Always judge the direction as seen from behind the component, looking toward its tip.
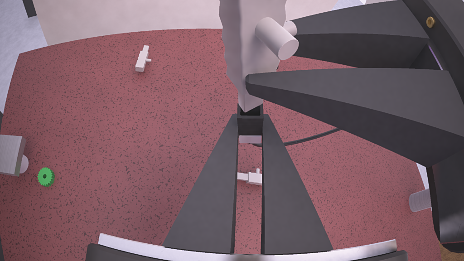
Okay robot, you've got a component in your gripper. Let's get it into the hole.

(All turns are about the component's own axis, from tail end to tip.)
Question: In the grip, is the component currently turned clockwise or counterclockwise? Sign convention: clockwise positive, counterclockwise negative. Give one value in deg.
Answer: -32

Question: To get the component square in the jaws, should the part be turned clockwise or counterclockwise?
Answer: Clockwise

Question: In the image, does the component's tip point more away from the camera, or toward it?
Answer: Away
